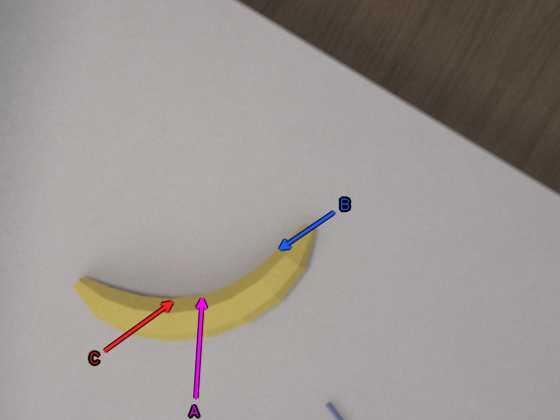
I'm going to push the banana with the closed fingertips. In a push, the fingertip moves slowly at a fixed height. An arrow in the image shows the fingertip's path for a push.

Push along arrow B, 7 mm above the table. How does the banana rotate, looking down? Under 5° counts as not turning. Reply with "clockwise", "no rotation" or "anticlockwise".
no rotation
